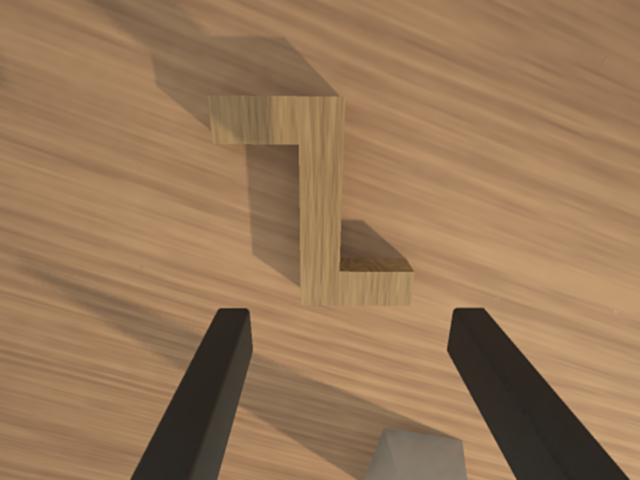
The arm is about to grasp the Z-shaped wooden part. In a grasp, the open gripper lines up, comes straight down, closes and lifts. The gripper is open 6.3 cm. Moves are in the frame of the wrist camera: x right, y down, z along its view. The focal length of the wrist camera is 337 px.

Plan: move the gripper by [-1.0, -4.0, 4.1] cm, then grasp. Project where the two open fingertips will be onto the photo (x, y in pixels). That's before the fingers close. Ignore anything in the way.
[248, 213] and [390, 213]

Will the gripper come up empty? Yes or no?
No
